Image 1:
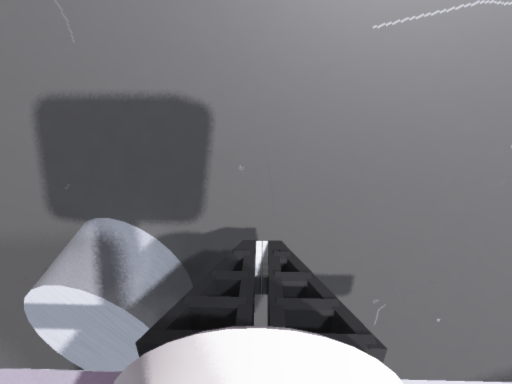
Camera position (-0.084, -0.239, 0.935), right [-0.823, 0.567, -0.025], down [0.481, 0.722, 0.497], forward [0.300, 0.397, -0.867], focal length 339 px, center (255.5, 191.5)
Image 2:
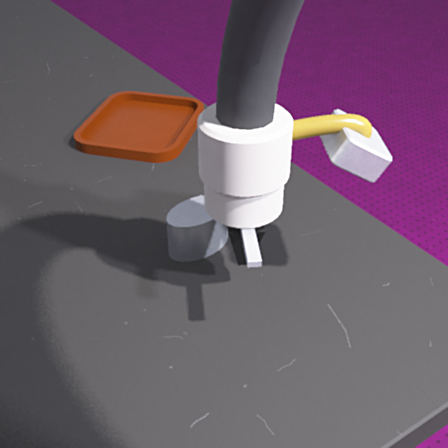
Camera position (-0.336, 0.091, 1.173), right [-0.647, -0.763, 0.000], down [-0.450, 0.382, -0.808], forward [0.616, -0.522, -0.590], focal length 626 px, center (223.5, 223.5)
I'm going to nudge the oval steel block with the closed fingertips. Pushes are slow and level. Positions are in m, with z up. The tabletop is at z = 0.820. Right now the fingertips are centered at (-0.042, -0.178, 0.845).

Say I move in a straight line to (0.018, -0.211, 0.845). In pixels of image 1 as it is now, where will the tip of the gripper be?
(69, 261)

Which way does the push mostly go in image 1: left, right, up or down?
left

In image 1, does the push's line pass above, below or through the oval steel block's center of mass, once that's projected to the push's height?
Above it

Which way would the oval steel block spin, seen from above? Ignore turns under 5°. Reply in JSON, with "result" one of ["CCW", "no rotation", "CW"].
{"result": "CCW"}
